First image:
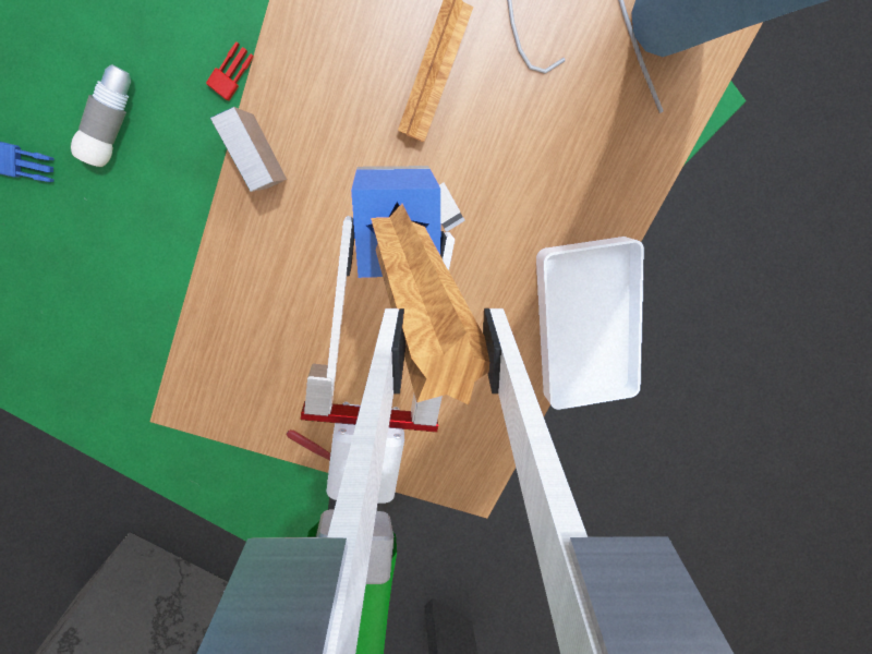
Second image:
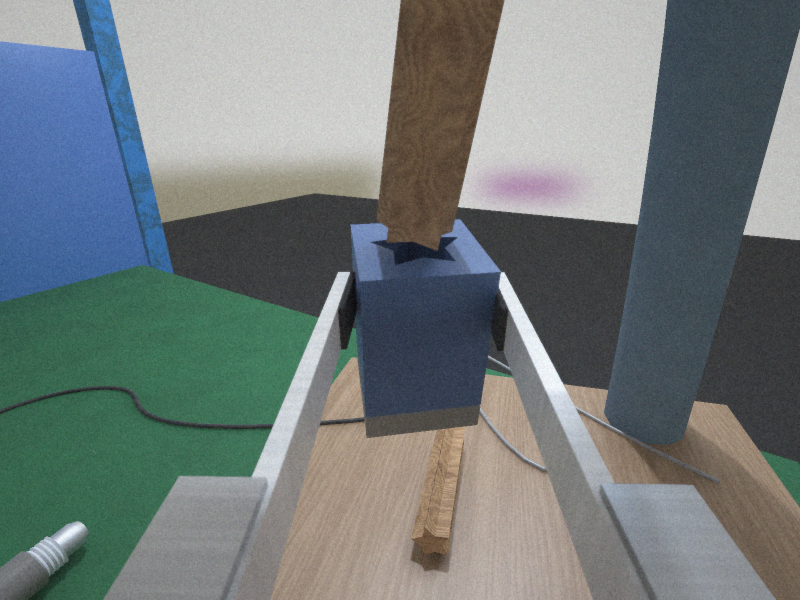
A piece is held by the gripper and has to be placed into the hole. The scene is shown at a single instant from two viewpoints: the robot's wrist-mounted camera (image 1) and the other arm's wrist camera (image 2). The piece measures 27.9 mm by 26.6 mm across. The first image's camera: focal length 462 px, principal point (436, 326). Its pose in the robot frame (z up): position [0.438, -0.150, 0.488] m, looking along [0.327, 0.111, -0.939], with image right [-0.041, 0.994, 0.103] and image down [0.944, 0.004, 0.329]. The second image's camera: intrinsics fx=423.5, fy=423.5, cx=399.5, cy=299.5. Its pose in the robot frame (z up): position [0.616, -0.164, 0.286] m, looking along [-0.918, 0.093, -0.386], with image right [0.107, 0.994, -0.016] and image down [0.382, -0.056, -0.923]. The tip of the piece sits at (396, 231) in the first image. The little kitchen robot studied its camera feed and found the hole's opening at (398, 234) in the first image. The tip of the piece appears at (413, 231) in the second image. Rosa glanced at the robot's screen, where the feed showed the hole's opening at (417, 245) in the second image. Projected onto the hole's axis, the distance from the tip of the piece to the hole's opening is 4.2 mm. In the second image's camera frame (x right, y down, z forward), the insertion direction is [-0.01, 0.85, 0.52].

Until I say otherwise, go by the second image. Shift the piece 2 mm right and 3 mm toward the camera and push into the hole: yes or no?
No. Swing the piece's rear end 7 degrees left and 3 degrees away from the camera, pivoting on its tip. Twist it 13 degrees counterclockwise, as seen from its rear end. Then make that move, and slide it straight in.
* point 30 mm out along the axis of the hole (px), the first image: (400, 254)
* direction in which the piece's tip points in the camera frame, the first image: [-0.21, -0.53, 0.82]
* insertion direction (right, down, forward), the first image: [-0.11, -0.47, 0.88]
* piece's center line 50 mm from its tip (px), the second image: (440, 74)
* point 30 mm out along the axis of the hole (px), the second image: (420, 158)
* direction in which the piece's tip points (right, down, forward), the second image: [-0.13, 0.81, 0.57]
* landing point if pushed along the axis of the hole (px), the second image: (413, 242)
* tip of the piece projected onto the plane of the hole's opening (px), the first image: (396, 228)
